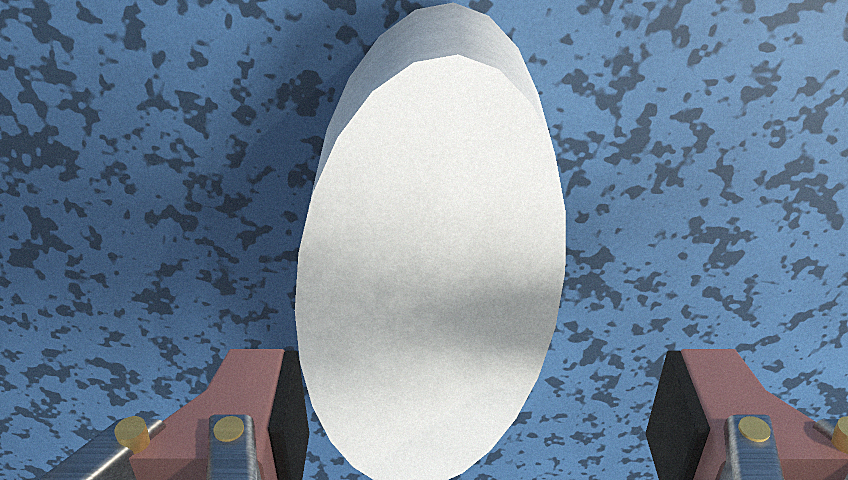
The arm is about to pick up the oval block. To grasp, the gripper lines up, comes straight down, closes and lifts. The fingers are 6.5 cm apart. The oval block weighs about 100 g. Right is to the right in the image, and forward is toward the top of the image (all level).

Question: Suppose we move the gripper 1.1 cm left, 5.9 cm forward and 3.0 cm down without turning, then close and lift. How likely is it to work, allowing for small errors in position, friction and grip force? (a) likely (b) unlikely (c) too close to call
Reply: c
